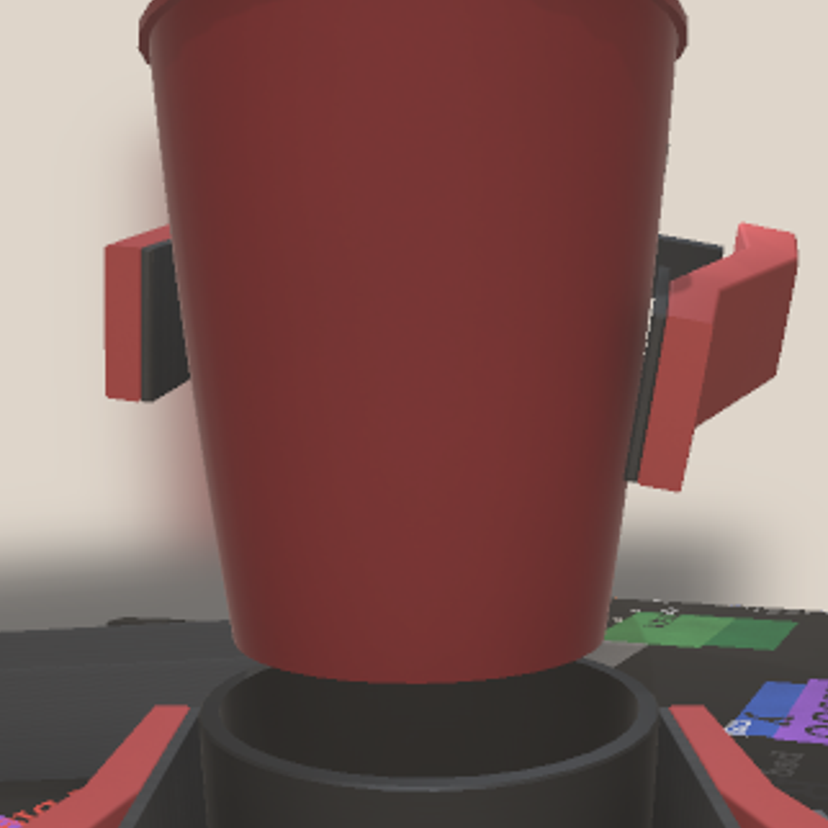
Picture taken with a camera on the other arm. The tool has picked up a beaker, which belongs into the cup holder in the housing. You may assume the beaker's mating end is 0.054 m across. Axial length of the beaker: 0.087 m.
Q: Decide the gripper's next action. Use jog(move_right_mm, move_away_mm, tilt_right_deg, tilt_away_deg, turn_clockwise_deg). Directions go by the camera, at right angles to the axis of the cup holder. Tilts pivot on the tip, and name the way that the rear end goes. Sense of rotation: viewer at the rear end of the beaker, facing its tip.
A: jog(1.3, -2.2, 0, 0, 0)
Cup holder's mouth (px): (429, 698)
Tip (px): (419, 629)
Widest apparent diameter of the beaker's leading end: 370 px
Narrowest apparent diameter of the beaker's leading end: 92 px
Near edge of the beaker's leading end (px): (418, 683)
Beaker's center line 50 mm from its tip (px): (415, 281)
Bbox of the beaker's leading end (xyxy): [235, 591, 604, 683]
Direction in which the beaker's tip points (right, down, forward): [0.01, 0.97, 0.24]
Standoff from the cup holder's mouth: 9.9 mm
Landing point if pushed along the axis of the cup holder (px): (419, 693)
